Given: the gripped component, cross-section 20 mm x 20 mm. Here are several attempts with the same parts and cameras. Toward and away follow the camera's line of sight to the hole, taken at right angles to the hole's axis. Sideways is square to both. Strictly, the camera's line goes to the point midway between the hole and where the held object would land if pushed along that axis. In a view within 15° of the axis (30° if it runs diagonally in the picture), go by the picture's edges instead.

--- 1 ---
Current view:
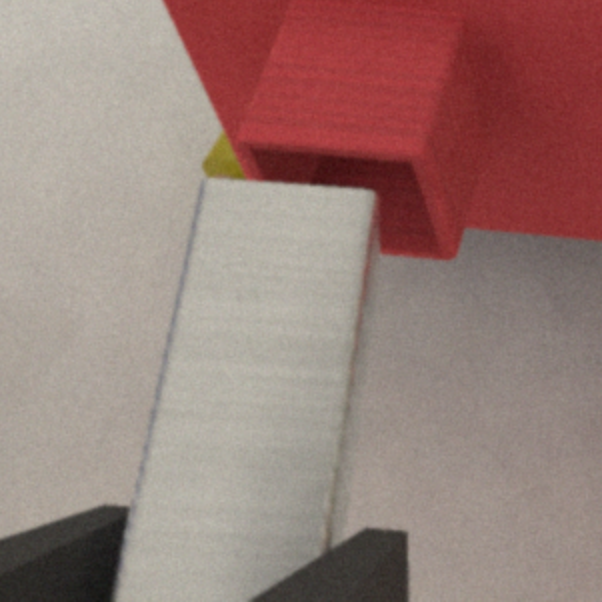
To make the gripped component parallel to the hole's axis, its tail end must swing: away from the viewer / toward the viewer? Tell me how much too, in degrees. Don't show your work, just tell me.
3.9° away
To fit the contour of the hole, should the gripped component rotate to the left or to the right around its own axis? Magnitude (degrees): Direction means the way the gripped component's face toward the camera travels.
11.9° left
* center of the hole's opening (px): (348, 202)
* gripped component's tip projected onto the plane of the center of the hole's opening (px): (321, 153)

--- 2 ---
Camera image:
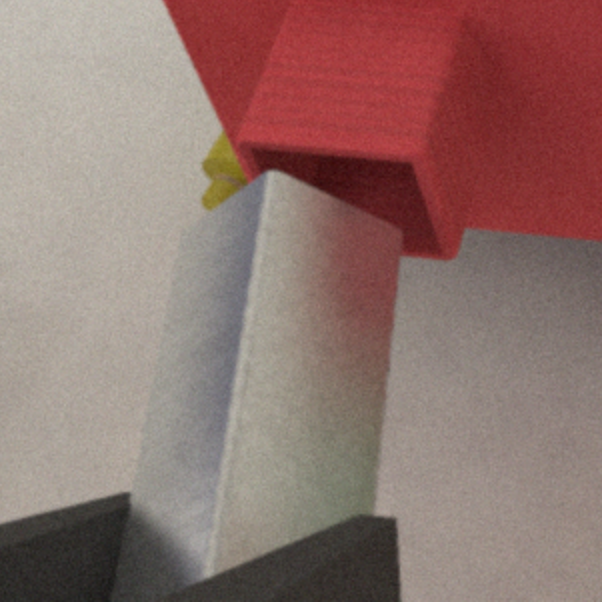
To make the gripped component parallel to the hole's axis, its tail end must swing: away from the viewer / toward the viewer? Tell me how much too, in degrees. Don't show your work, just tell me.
4.1° away
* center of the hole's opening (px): (348, 202)
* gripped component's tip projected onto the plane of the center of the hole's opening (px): (308, 188)

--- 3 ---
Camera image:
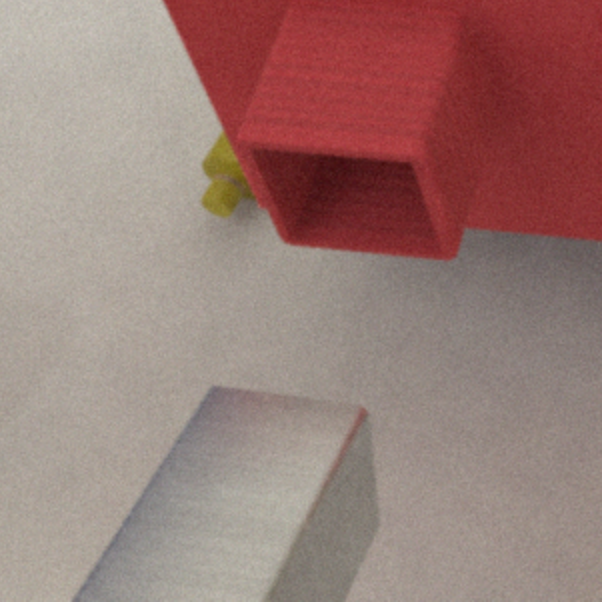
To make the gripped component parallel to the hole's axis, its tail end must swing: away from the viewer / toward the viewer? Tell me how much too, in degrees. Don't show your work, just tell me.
20.6° away
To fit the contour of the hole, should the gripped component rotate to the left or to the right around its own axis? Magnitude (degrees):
1.6° left
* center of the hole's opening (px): (348, 202)
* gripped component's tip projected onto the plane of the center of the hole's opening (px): (365, 243)
